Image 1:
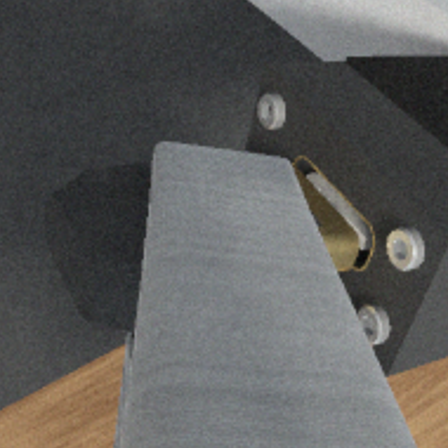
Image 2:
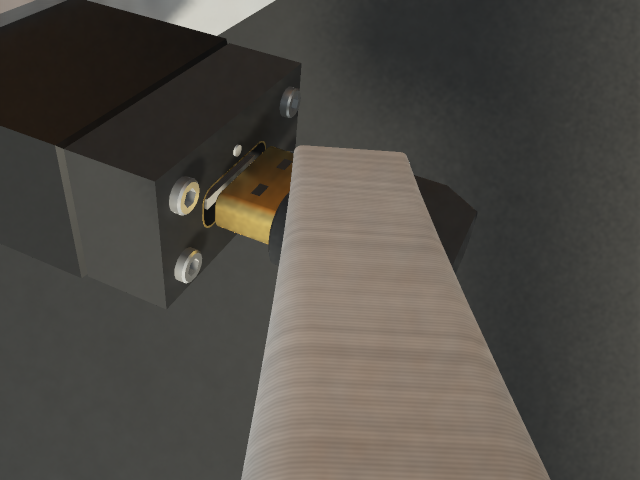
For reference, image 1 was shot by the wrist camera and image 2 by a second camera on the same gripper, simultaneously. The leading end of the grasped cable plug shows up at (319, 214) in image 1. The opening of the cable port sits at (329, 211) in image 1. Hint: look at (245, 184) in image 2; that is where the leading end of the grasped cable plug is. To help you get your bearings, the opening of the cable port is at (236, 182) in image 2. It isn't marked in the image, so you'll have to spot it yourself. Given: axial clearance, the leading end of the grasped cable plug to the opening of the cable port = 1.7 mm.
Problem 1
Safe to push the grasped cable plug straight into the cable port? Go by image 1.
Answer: Yes. It's lined up and straight, so slide it straight in.
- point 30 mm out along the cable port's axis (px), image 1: (139, 242)
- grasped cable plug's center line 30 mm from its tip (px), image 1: (126, 246)
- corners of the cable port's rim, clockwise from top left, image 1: (298, 151), (377, 234), (361, 275), (287, 191)
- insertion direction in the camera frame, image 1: [0.90, -0.16, 0.42]
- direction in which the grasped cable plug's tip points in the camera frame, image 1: [0.90, -0.16, 0.41]
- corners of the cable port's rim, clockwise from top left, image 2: (203, 195), (265, 137), (264, 172), (204, 231)
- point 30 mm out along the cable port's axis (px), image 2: (400, 239)
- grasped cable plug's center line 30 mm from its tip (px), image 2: (411, 241)
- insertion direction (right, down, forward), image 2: [-0.90, -0.32, 0.28]
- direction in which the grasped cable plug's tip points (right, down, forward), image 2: [-0.90, -0.32, 0.28]
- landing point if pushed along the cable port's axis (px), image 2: (236, 181)
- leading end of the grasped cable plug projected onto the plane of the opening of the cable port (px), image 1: (328, 213)
